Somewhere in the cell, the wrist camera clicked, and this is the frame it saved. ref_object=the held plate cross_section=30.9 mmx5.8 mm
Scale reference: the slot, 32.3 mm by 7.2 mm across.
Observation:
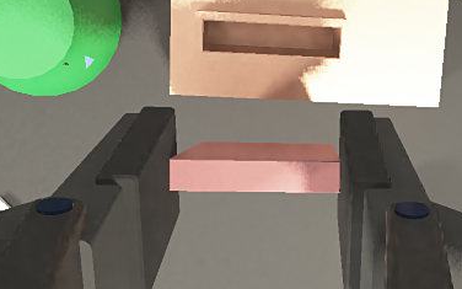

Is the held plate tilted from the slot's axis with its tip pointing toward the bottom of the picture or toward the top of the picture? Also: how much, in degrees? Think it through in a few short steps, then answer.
Tip at (267, 154)
30 mm back along its center line: (260, 166)
If it were straight, that would be at (268, 188)
The difference has a component of 21.4 px toward the top of the picture
At about 4.77 px/mm, that's 21.4 / 4.77 = 4.5 mm
Its tail end leans asin(4.5 / 30) = 9° that way, so its tip points toward the bottom of the picture
=> down, 9 degrees
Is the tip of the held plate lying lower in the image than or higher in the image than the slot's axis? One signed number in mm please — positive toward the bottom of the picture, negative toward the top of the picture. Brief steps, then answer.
Tip at (267, 154), slot at (272, 39)
Gap along the axis ≈ 3.2 mm
Pushed straight in, it lands at (267, 151)
Its miss has a component of 112.2 px toward the bottom of the picture
Scale that way ≈ 4.14 px/mm
Offset = 112.2 / 4.14 = 27.1 mm
=> 27.1
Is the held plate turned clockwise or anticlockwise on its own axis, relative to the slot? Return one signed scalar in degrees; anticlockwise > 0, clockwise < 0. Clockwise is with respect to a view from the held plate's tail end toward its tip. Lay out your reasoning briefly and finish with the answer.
Across its tip, its midline runs from (202, 153) to (331, 155)
Matched to the slot, that would run from (202, 151) to (331, 157)
So it's rolled about 2° anticlockwise
=> 2
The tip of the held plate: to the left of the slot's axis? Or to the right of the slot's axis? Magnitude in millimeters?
left, 1.8 mm
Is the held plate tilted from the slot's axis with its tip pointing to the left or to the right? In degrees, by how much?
right, 3 degrees
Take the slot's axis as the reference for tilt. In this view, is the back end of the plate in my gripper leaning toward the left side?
Yes
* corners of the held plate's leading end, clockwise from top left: (202, 141), (331, 143), (331, 167), (202, 165)
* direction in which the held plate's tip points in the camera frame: [-0.04, -0.10, 0.99]
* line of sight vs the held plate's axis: 5 degrees
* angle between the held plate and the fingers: 15 degrees
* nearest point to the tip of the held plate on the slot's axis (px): (272, 40)
